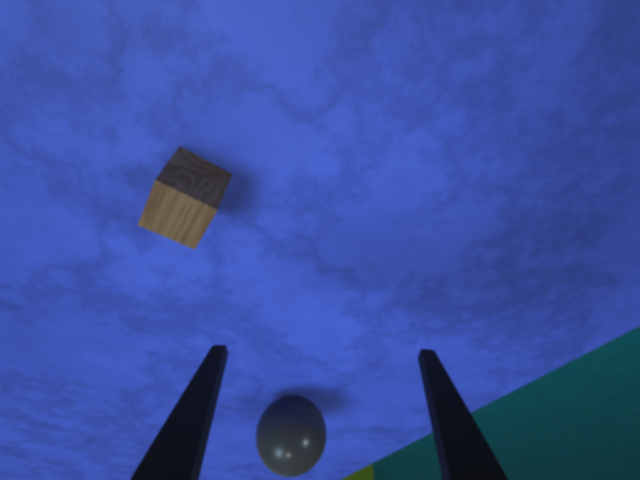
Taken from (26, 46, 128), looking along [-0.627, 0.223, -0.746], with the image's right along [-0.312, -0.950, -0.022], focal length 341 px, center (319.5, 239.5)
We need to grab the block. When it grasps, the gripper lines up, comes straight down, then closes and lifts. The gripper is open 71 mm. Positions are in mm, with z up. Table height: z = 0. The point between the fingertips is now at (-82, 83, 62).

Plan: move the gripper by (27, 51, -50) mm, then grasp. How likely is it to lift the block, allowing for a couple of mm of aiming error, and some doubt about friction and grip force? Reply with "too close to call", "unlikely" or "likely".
unlikely

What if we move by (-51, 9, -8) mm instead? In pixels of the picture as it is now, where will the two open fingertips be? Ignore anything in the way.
(265, 390) and (411, 393)

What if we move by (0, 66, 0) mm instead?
(85, 372) and (256, 376)
